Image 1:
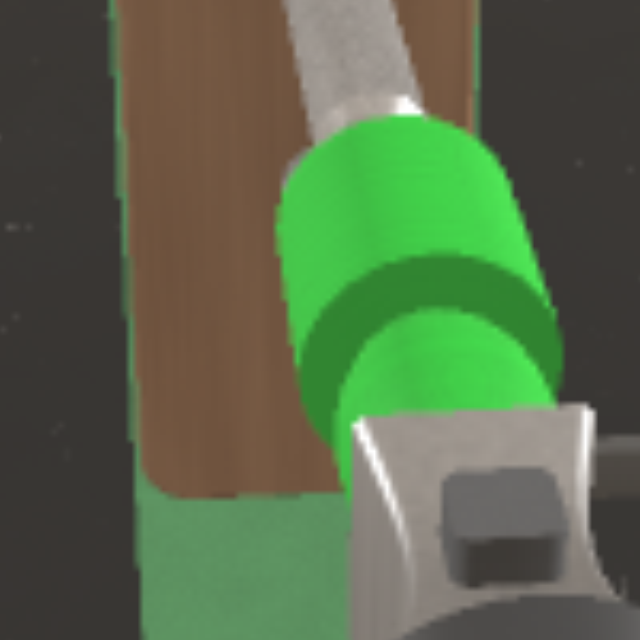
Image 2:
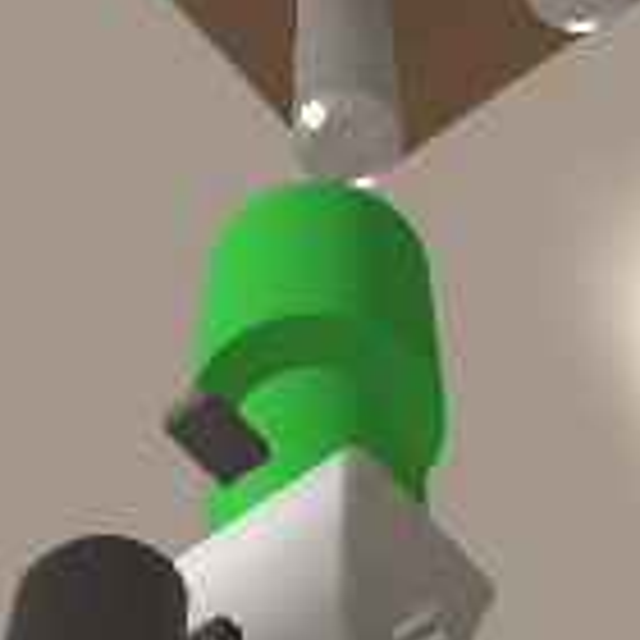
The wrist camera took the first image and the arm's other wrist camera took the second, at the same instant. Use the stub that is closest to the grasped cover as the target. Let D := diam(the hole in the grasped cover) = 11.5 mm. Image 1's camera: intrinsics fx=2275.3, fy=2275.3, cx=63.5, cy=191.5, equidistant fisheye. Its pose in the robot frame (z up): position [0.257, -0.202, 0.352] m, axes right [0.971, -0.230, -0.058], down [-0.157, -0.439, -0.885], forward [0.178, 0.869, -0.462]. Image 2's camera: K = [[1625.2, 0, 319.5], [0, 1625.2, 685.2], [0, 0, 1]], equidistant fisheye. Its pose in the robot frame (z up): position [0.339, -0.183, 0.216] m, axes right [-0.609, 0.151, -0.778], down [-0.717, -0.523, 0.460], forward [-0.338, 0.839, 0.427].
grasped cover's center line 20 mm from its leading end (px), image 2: (316, 400)
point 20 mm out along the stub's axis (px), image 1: (401, 257)
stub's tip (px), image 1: (375, 152)
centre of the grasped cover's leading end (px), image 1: (395, 221)
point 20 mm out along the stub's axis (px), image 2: (351, 236)
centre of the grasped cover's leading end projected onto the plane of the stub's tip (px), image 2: (317, 177)
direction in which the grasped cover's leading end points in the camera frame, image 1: [0.01, -0.46, 0.89]

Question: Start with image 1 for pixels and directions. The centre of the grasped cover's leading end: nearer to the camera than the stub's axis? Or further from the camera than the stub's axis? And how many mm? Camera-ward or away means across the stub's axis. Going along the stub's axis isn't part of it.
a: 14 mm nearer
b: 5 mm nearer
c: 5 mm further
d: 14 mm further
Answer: b

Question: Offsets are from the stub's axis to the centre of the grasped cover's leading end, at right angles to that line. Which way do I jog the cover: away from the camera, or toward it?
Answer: away
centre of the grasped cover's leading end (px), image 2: (316, 280)
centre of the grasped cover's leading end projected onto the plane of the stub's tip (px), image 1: (367, 109)
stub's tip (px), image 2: (348, 147)
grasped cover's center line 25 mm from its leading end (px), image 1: (434, 381)

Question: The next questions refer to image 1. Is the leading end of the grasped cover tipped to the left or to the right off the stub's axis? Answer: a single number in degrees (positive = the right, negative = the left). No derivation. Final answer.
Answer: 0

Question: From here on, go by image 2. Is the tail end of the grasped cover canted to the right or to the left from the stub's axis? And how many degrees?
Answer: 0°
